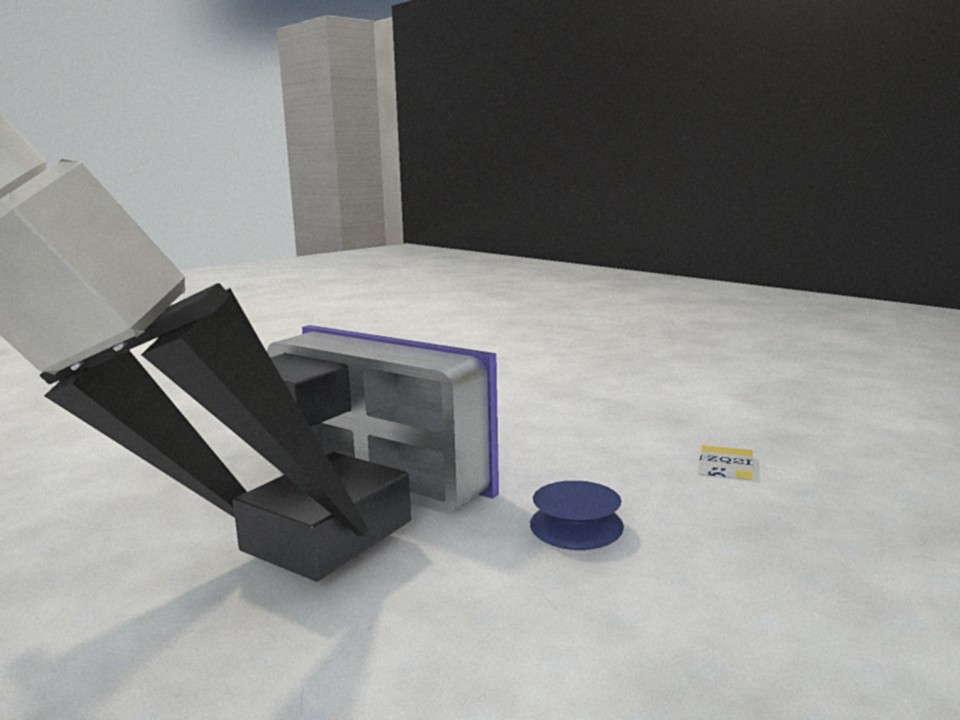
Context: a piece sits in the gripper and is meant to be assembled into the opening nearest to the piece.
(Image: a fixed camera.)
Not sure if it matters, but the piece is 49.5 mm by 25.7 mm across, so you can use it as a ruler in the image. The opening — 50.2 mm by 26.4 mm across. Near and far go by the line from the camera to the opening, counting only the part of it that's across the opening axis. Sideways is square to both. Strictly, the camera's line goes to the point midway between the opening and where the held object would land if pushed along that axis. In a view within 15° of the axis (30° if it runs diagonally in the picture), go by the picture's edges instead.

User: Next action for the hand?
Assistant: It's lined up and straight, so push it straight in.
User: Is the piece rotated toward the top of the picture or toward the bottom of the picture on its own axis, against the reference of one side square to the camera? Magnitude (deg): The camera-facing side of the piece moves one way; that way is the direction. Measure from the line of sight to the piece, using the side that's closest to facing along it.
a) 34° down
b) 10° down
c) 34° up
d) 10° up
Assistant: a
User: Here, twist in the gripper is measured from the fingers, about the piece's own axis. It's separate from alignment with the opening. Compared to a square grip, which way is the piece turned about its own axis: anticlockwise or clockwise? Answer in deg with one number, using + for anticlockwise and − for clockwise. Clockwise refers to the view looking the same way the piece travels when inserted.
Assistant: -20
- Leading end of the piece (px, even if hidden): (370, 485)
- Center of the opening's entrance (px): (405, 467)
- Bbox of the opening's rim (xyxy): [367, 433, 445, 502]
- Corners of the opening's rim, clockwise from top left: (367, 433), (443, 453), (445, 502), (370, 480)
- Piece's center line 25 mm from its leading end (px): (333, 505)
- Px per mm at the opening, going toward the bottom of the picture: 2.0
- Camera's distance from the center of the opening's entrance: 38.9 cm
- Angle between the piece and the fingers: 62°
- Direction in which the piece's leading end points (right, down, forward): [0.55, -0.23, 0.80]
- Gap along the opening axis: 25.8 mm
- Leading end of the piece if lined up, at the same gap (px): (371, 486)
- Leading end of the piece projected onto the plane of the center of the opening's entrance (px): (405, 466)
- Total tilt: 0°
